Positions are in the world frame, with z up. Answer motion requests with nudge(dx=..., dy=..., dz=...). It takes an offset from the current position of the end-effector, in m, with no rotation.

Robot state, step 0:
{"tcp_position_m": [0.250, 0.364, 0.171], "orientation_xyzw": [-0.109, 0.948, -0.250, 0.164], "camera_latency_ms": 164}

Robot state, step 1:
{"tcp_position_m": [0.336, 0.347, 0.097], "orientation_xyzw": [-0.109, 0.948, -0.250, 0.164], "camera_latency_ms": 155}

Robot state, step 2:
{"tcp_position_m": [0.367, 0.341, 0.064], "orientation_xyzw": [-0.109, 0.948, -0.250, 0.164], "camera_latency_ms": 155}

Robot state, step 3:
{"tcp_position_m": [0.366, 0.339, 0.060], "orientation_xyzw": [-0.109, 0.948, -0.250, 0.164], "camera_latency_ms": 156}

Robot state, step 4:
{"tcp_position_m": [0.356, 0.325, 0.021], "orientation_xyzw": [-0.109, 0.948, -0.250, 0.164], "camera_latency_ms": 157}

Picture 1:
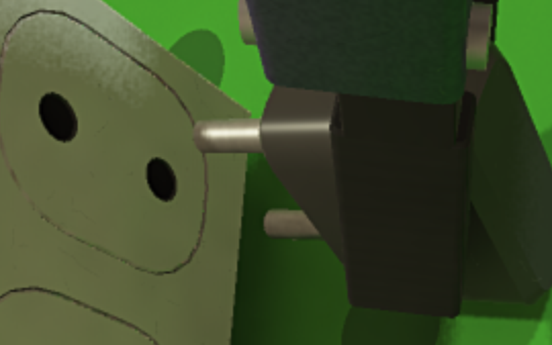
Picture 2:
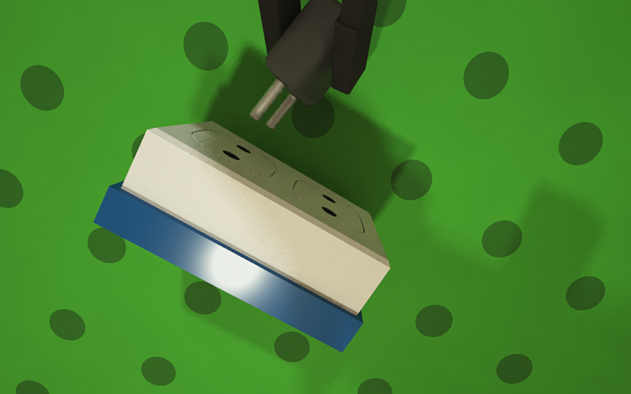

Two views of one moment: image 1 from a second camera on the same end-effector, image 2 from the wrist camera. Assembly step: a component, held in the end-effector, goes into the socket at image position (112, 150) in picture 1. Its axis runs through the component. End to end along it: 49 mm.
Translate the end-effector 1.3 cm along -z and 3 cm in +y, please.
nudge(dx=0.000, dy=0.030, dz=-0.013)
